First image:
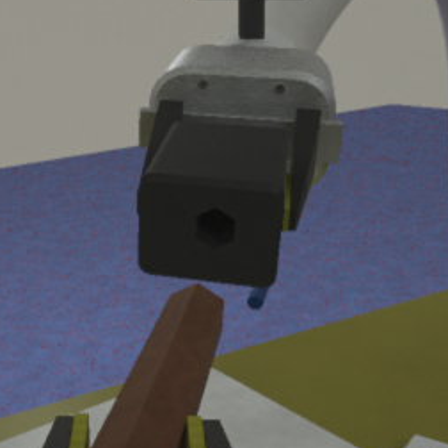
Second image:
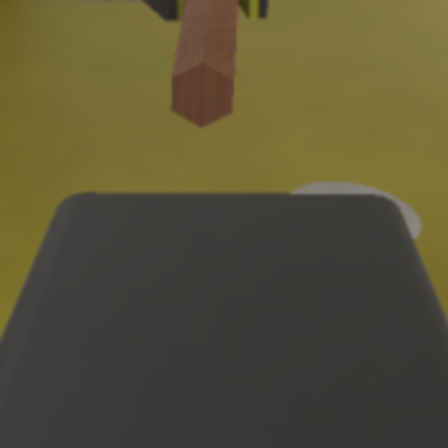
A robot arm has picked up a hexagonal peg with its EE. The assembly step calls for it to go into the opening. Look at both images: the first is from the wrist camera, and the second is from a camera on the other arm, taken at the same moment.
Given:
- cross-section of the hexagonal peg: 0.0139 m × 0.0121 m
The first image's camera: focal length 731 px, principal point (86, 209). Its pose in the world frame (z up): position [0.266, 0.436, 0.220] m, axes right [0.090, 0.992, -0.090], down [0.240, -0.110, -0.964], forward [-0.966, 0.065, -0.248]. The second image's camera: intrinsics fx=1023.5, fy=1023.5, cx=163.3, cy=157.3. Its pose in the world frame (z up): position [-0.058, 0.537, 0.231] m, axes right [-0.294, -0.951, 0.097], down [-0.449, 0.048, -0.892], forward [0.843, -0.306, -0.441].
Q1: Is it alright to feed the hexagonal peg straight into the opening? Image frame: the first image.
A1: No. Swing the hexagonal peg's rear end 3 degrees to the right and 8 degrees further from the camera, pivoting on its tip. Shift the hexagonal peg 1.0 mm to the left and 9.8 mm further from the camera. Then guide it straight in.
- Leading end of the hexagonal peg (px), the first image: (196, 311)
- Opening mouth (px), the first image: (214, 228)
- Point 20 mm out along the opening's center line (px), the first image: (207, 256)
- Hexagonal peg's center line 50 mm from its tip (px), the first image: (151, 422)
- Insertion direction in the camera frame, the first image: [0.26, -0.38, 0.89]
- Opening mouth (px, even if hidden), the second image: (209, 298)
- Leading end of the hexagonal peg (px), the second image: (202, 95)
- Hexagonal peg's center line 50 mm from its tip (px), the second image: (212, 9)
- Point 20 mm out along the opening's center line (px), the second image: (212, 239)
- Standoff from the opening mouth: 67.7 mm
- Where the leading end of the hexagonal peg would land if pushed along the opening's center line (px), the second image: (189, 233)
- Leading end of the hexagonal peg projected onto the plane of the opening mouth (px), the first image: (225, 201)
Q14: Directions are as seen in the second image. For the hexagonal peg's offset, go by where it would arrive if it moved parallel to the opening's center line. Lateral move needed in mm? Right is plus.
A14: 3.3 mm
